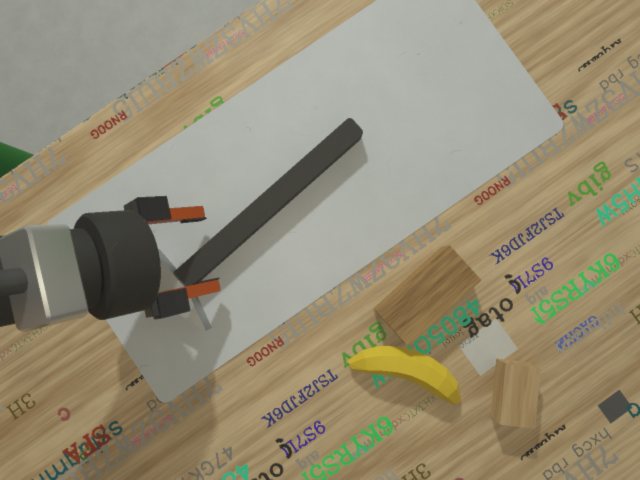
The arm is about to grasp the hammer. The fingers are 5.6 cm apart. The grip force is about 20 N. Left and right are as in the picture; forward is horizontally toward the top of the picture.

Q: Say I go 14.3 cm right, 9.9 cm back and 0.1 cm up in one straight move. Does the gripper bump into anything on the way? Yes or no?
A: Yes
